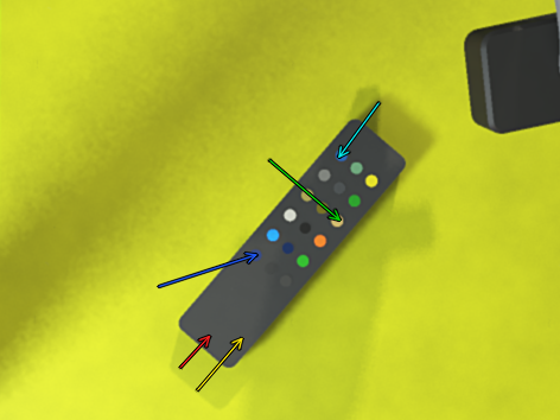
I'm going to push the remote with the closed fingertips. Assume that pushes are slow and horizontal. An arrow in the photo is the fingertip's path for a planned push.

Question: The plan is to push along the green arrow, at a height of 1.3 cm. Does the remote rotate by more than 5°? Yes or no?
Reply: Yes
